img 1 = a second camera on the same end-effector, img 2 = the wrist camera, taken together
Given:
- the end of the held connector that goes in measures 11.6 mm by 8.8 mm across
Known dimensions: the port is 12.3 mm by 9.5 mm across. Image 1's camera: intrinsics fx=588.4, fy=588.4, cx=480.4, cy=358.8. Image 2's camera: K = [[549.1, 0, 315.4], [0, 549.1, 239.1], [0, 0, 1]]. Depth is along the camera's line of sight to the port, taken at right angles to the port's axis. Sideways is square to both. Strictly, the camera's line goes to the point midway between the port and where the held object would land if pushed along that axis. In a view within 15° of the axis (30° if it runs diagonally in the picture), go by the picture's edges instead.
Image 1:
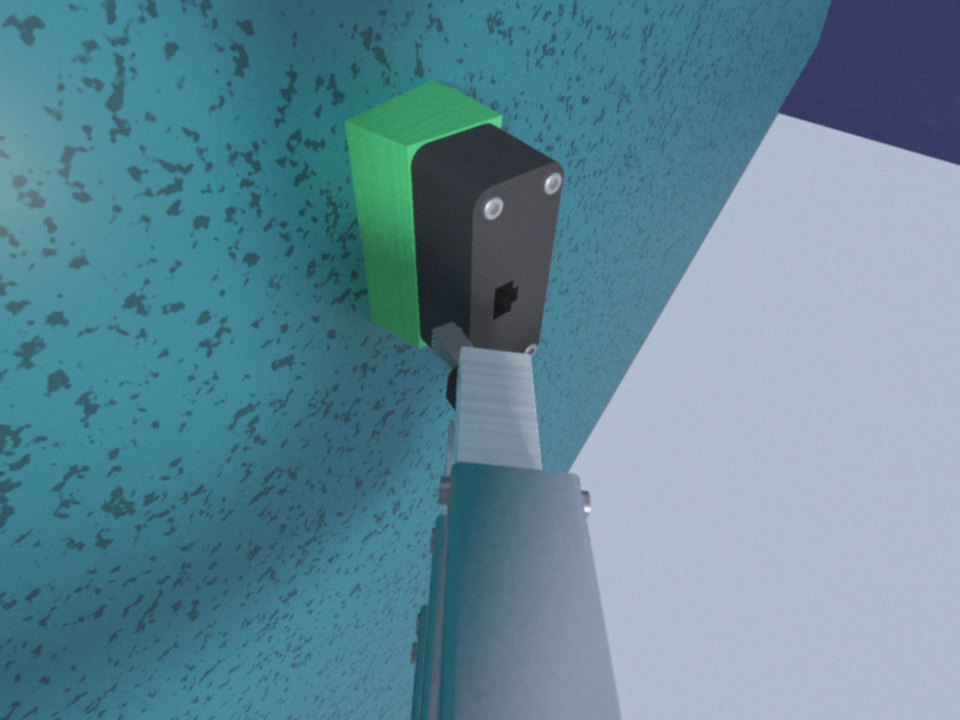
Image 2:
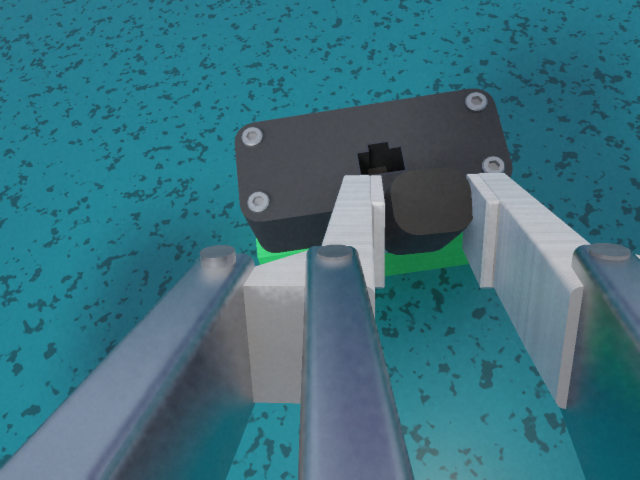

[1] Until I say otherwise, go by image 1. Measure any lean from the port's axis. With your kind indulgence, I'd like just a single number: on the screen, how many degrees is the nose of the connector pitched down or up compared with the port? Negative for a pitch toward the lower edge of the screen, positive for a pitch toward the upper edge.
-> +10°
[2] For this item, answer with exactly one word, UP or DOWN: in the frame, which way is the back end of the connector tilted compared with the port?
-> DOWN
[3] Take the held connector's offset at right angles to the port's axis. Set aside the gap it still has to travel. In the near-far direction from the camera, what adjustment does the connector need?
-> Move it farther from the camera.
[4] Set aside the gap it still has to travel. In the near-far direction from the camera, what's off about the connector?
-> It's too near the camera.
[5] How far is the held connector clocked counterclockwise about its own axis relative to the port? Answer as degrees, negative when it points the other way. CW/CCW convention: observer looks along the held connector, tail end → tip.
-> -1
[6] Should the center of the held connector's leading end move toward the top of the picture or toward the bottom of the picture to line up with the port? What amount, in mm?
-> up, 20 mm
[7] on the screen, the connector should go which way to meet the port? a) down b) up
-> b
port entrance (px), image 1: [503, 300]
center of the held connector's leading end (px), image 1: [441, 338]
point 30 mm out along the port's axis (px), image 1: [573, 357]
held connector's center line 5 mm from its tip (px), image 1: [450, 350]
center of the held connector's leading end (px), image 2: [399, 239]
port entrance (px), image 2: [381, 161]
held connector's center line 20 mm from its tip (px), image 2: [416, 219]
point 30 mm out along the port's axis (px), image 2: [384, 100]
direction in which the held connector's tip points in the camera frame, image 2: [-0.05, 0.23, 0.97]
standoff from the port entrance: 1 mm
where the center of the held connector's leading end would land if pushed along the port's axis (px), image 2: [399, 241]
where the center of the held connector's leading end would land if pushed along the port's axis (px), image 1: [439, 335]
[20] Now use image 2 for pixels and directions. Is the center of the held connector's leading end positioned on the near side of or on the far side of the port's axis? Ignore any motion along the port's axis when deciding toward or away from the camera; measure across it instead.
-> near side
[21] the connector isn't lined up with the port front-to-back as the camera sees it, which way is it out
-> forward, toward the camera
